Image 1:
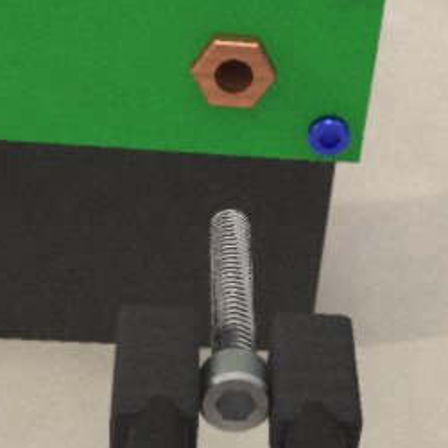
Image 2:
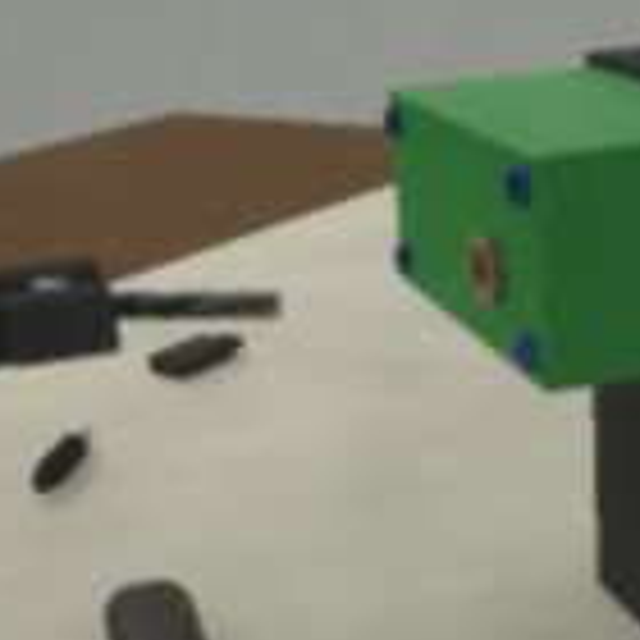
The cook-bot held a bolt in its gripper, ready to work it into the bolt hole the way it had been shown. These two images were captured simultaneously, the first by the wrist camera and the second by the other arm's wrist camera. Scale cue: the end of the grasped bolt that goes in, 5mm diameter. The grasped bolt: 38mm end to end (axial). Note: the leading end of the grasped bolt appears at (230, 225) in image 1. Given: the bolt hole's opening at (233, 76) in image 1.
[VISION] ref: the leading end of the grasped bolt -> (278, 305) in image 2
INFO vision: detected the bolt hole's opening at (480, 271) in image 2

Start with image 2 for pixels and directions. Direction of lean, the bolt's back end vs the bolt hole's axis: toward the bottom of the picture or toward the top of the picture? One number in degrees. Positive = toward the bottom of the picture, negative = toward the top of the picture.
-8
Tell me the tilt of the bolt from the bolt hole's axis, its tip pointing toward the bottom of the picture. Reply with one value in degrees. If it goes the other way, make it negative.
+8
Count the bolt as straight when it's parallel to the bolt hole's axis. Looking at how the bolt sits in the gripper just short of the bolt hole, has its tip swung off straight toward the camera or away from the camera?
Its tip has swung 2° away from the camera.
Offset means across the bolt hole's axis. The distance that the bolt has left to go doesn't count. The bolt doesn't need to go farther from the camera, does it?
No, it doesn't.
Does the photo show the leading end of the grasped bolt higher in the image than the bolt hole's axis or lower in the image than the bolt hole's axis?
Lower
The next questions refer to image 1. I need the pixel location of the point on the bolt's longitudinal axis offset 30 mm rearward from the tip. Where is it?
(234, 360)
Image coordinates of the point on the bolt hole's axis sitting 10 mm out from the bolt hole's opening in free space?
(234, 114)
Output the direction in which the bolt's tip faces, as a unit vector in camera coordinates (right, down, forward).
[-0.08, -0.56, 0.83]
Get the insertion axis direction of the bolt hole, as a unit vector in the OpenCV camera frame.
[-0.07, -0.67, 0.74]
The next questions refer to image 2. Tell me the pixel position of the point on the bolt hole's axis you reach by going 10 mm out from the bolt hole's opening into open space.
(423, 279)
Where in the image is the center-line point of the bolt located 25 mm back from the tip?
(120, 306)
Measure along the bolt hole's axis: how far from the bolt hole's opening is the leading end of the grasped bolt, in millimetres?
34.2 mm
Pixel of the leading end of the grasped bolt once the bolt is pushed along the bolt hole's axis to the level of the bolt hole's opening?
(479, 275)
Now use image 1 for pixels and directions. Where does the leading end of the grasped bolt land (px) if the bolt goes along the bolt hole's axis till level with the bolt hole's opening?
(228, 81)
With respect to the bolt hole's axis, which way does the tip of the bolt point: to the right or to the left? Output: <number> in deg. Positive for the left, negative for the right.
+1
